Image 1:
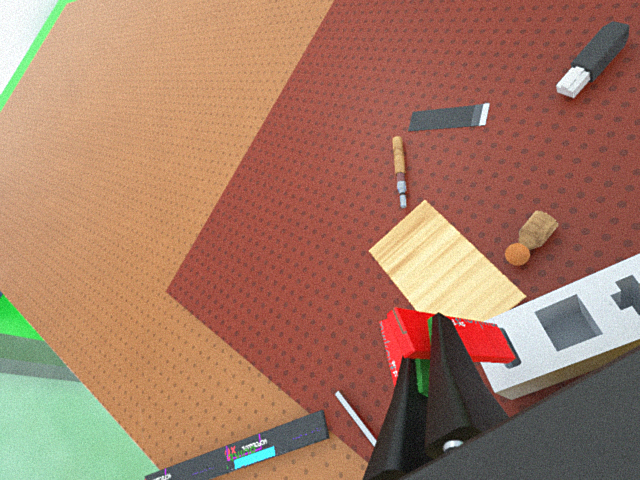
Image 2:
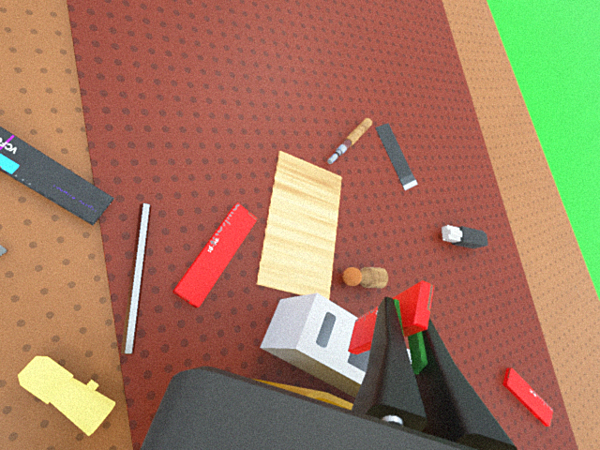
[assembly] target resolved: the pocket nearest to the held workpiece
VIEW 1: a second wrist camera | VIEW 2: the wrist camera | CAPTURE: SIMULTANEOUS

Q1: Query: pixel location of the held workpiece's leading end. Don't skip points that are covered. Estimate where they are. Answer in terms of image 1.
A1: (502, 343)
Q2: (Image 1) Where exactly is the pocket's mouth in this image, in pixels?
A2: (505, 347)
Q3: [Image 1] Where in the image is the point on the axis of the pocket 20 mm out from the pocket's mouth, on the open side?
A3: (496, 339)
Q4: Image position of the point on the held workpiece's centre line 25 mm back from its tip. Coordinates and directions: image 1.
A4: (469, 339)
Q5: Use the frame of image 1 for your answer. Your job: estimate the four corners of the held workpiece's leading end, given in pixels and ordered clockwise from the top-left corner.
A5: (489, 329), (496, 325), (515, 358), (508, 362)
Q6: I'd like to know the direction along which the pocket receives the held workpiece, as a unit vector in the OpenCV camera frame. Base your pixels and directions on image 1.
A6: [0.53, 0.37, 0.77]
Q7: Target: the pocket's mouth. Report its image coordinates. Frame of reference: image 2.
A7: (326, 329)
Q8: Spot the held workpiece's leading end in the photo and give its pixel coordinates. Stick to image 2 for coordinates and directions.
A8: (355, 337)
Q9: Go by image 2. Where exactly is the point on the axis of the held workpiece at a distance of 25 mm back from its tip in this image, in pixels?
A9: (376, 327)
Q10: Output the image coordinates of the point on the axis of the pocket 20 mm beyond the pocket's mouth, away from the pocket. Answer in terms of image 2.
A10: (349, 328)
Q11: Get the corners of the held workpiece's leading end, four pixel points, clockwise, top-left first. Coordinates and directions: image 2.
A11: (355, 320), (362, 323), (355, 353), (348, 350)
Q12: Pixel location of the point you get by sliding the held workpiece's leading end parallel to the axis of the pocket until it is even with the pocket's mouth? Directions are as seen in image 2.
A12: (327, 337)
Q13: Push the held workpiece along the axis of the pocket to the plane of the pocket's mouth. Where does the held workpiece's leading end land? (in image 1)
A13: (512, 352)
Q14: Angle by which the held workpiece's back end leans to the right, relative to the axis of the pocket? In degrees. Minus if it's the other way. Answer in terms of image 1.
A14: -19
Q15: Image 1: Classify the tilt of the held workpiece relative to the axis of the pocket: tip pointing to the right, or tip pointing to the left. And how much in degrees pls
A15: right, 19°
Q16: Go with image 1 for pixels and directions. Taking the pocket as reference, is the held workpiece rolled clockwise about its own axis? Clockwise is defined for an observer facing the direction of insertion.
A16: no
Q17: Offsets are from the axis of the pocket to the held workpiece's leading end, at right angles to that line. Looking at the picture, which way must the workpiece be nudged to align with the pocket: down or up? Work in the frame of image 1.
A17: Up
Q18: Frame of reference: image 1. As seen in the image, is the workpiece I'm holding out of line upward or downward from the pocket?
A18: downward
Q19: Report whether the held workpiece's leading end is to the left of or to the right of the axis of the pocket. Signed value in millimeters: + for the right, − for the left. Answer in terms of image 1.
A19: 3
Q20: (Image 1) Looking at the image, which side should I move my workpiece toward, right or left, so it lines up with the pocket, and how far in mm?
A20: Left, 3 mm
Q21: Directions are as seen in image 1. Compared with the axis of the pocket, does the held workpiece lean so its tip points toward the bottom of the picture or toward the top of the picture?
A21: up
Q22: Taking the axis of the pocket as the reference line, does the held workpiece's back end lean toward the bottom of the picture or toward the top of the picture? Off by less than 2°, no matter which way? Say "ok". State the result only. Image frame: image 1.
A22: down
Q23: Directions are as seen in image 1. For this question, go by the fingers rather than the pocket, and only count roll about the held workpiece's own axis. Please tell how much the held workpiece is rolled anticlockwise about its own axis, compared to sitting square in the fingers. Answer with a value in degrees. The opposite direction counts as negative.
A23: -3
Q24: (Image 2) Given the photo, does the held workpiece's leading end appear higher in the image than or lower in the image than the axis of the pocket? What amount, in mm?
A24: lower, 4 mm
